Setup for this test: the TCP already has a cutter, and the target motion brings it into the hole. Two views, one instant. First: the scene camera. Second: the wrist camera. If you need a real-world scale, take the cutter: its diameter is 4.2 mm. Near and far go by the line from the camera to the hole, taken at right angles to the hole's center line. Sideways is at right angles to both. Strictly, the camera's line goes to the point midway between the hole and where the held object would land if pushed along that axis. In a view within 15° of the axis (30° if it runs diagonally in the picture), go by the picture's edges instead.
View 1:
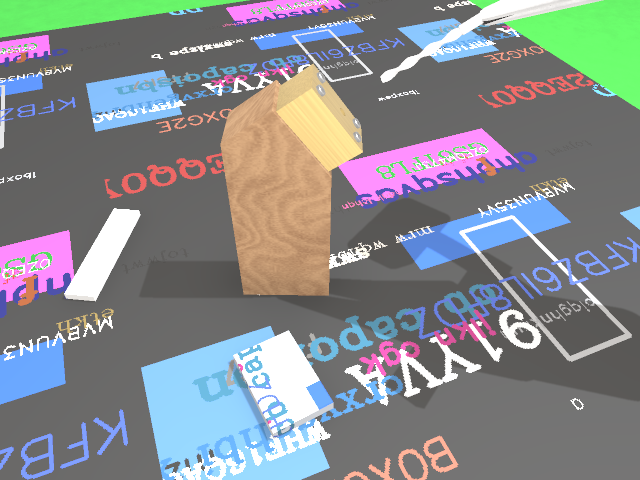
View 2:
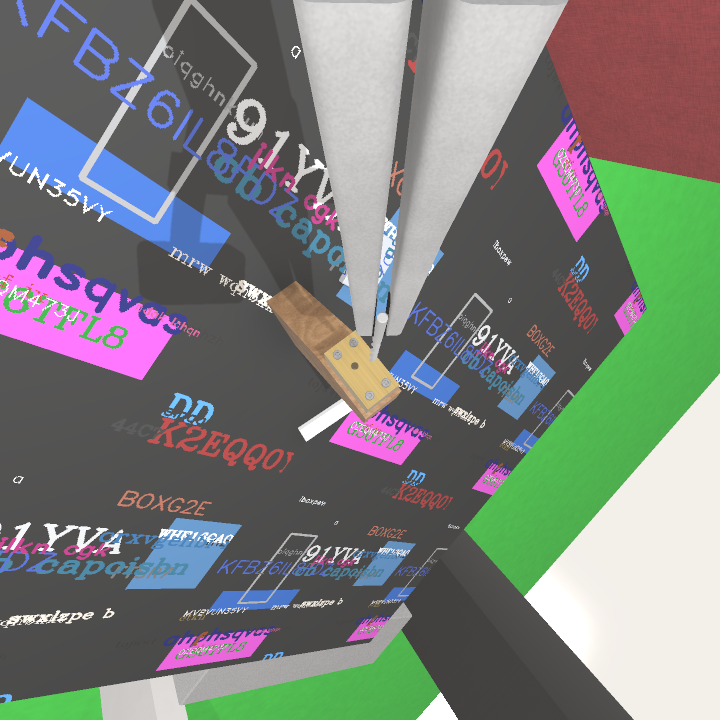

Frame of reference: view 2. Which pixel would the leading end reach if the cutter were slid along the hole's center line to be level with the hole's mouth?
(369, 368)
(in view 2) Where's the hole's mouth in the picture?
(354, 365)
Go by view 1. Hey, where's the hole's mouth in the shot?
(342, 112)
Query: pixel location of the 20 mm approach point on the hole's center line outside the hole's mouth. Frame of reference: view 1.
(379, 89)
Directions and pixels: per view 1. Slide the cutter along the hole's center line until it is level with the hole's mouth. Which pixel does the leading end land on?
(335, 108)
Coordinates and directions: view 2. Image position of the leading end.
(372, 358)
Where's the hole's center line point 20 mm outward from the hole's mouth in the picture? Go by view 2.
(355, 358)
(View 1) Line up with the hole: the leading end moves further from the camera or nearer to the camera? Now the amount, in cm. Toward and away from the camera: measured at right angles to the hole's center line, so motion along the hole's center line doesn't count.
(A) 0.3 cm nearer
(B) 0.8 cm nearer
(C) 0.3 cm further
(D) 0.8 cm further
D
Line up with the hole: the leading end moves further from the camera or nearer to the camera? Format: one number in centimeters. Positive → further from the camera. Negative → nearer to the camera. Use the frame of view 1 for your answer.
0.8
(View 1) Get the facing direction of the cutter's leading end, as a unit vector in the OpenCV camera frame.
[-0.81, 0.41, 0.42]
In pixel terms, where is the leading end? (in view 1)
(381, 79)
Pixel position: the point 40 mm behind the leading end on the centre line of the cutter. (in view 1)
(466, 27)
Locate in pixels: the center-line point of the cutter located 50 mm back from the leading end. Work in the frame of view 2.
(379, 331)
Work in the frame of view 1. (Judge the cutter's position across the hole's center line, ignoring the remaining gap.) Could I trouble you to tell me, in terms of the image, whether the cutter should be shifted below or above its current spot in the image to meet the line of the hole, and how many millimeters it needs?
Below, 3 mm
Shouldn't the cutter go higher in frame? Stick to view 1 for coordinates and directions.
No
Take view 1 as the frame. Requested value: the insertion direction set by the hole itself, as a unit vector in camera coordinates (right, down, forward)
[-0.81, 0.41, 0.42]
